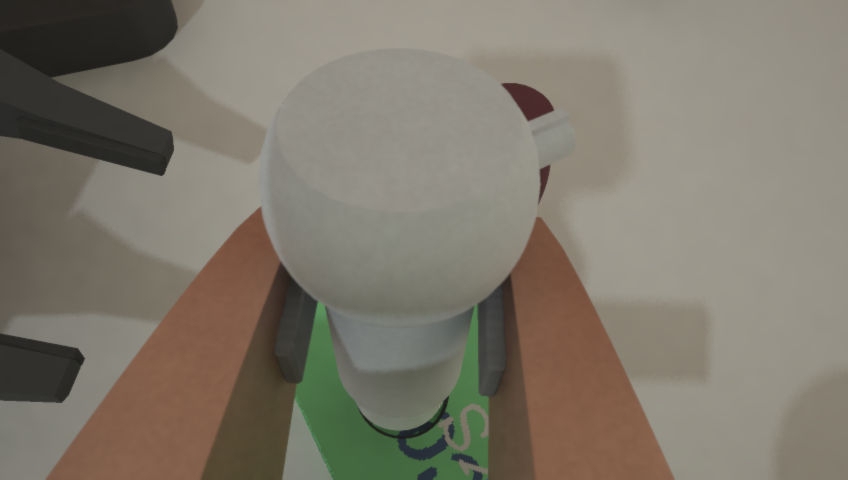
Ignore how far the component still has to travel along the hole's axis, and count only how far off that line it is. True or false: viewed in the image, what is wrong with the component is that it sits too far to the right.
False
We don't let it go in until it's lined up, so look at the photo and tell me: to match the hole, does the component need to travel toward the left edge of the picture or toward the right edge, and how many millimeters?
Toward the right edge, 0.8 mm
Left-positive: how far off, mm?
0.8 mm
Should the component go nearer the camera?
No
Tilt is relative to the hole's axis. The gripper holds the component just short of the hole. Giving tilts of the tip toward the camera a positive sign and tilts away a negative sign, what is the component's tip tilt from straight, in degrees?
+5°
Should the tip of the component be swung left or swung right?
It should be swung left.
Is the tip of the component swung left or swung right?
It's swung right.
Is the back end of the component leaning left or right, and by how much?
Left, 6°
